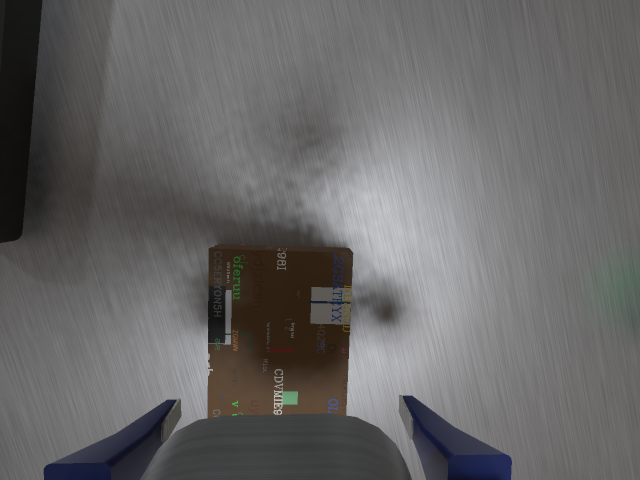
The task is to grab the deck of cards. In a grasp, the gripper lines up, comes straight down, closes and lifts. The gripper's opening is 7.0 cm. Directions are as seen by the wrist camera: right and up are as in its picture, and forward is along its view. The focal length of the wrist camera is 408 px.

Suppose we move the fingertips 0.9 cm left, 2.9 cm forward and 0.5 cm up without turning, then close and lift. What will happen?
The fingers miss it, and close on air.

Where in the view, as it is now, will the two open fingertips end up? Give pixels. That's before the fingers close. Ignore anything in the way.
[182, 365] and [360, 362]

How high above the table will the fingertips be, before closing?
2.4 cm
